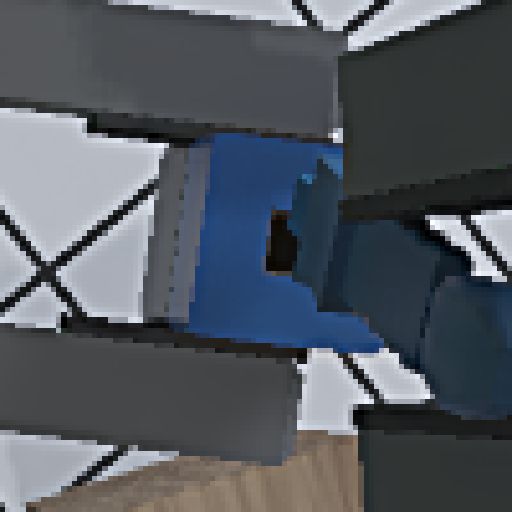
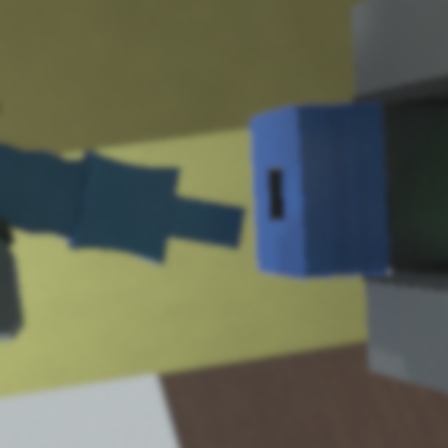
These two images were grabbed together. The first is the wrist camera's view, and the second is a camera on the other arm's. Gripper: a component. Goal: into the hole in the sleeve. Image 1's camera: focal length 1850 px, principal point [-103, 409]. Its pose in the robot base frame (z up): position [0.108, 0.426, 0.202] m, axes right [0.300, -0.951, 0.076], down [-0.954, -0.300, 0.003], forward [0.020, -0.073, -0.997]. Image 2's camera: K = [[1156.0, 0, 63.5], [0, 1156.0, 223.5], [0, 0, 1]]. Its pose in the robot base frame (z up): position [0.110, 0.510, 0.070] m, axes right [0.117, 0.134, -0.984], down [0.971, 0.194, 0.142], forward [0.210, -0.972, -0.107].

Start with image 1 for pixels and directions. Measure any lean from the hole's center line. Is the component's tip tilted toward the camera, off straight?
No.
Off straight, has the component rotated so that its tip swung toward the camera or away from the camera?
Away from the camera
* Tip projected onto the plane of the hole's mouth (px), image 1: [303, 204]
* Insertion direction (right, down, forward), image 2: [0.99, -0.05, 0.11]
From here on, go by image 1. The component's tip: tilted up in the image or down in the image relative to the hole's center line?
Up
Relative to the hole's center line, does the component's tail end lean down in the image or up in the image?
Down
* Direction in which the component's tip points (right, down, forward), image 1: [0.00, -0.31, 0.95]
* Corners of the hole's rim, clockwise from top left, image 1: [274, 211], [332, 219], [324, 278], [265, 271]
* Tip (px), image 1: [318, 203]
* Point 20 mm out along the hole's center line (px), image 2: [106, 202]
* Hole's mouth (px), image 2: [275, 193]
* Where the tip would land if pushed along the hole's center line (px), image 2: [277, 225]
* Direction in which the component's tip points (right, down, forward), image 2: [0.98, 0.17, 0.14]
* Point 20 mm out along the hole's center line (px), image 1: [366, 245]
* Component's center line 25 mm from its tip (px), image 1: [388, 267]
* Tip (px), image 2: [237, 228]
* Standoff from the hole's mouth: 5 mm
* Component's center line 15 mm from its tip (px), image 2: [112, 206]
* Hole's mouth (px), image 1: [299, 245]
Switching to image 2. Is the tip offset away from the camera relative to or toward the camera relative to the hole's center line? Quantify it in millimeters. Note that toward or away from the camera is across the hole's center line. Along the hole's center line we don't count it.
0 mm
